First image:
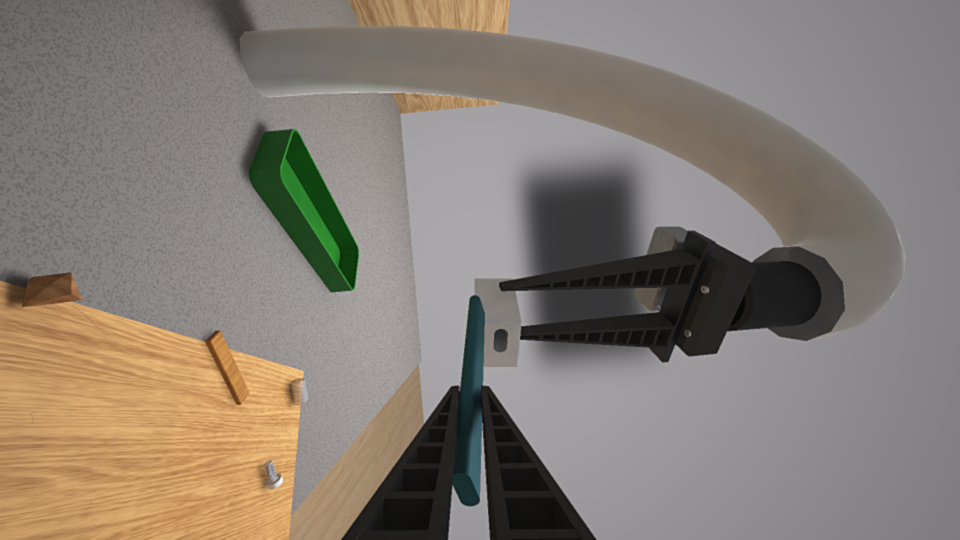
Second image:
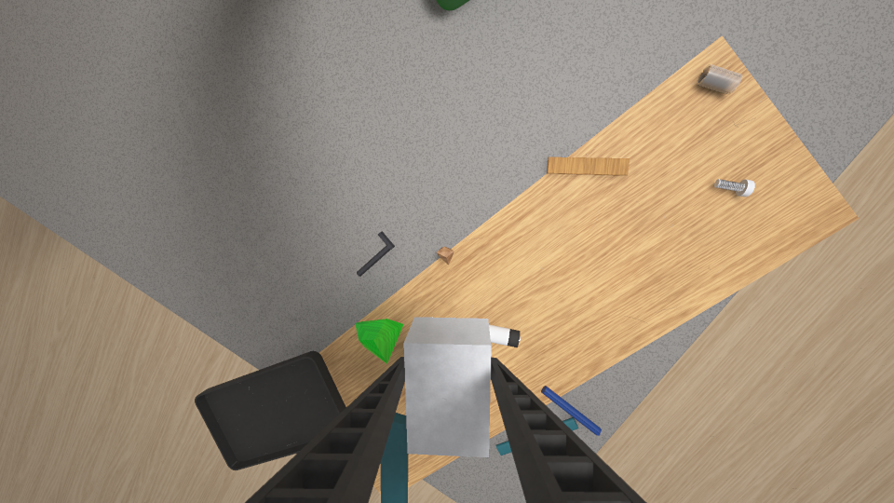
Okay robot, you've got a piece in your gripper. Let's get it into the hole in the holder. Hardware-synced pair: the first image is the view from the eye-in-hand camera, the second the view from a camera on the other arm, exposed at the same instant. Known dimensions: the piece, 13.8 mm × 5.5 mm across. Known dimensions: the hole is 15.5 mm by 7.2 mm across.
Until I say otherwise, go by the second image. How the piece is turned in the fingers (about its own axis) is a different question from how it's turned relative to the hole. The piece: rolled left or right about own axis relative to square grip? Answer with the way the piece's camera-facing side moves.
Left
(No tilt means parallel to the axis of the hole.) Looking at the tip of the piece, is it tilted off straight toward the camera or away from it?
Toward
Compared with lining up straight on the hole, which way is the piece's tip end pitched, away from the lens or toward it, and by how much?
Toward the lens, 3°
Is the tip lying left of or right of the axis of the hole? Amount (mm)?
Left, 19.4 mm
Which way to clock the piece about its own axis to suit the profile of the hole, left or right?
Right
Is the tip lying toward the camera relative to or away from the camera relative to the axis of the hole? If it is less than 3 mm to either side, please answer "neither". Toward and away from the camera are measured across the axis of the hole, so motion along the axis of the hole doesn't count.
Away
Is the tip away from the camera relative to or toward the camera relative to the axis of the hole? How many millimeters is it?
Away, 16.1 mm
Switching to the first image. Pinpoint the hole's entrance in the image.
(500, 340)
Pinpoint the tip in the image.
(477, 307)
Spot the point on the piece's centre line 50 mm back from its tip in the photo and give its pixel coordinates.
(472, 375)
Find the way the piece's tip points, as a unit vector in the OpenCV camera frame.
[0.03, -0.43, 0.90]
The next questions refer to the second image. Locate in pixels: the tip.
(394, 416)
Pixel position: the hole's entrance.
(441, 437)
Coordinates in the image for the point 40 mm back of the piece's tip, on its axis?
(394, 488)
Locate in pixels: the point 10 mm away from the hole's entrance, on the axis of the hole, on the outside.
(441, 458)
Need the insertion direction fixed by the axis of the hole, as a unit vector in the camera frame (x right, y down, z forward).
[-0.01, -0.98, -0.20]
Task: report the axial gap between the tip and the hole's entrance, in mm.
1.0 mm
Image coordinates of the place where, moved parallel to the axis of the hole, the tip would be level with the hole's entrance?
(394, 414)
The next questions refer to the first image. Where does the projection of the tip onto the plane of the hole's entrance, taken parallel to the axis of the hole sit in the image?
(477, 305)
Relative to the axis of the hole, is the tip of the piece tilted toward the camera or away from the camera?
Away
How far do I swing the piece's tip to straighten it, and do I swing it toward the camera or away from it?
3°, toward the camera
